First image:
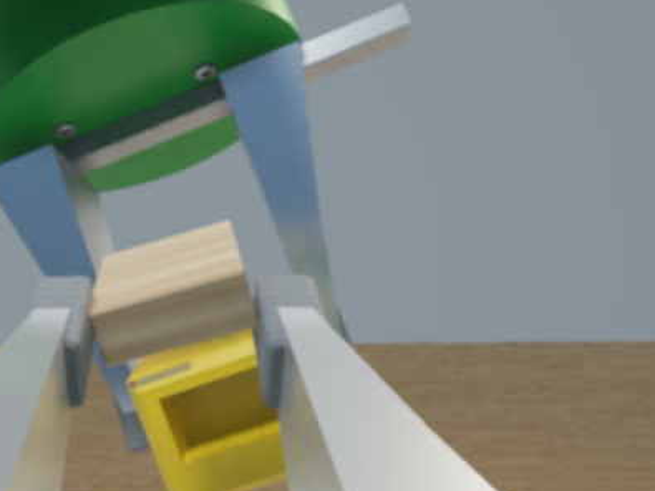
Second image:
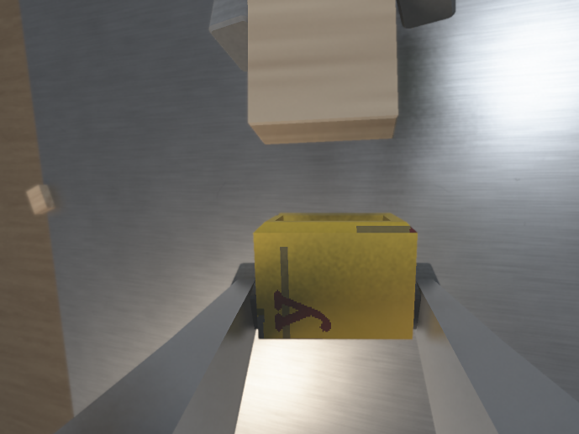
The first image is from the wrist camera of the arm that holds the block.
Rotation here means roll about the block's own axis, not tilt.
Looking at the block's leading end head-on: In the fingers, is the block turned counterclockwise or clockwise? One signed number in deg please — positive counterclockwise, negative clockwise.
-17

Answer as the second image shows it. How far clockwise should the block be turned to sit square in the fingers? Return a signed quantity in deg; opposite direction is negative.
-17
